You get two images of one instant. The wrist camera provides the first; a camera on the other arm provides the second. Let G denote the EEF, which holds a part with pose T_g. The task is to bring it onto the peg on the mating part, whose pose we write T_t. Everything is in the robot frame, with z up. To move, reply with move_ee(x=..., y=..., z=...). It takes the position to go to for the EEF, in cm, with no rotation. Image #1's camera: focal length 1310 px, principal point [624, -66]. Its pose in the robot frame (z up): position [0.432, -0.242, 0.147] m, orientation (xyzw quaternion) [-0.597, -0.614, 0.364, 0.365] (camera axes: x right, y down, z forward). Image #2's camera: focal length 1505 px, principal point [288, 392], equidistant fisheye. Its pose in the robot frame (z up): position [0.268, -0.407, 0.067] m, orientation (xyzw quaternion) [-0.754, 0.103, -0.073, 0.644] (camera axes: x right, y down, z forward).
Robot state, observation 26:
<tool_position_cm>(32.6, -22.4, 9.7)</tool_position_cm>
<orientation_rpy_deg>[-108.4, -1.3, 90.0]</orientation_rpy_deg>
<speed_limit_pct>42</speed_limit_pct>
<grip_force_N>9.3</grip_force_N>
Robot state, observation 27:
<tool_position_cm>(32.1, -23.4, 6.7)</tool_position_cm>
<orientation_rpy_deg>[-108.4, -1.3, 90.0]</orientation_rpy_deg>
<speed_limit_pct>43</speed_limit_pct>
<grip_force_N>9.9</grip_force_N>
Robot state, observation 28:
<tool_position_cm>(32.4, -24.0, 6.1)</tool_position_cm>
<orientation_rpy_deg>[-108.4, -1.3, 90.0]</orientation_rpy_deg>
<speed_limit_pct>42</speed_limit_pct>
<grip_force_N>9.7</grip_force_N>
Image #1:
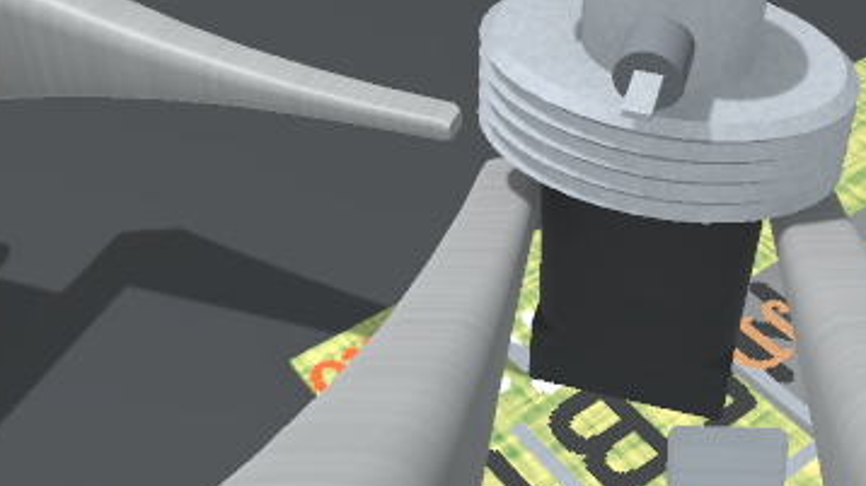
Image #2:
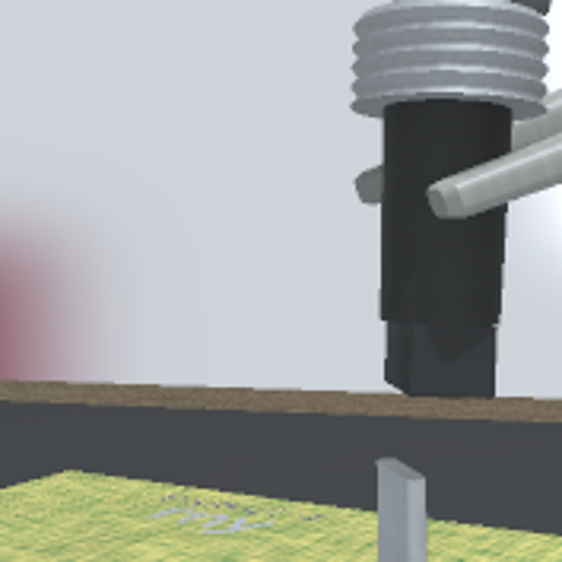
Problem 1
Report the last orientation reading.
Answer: [-108.4, -1.3, 90.0]
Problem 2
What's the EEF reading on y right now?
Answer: -24.0
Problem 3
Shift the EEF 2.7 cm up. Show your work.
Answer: Now at (32.4, -24.0, 6.1)
Move by (0.0, 0.0, 2.7)
x: 32.4 + 0.0 = 32.4
y: -24.0 + 0.0 = -24.0
z: 6.1 + 2.7 = 8.8
Final answer: move_ee(x=32.4, y=-24.0, z=8.8)
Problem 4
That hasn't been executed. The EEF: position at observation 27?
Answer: (32.1, -23.4, 6.7)
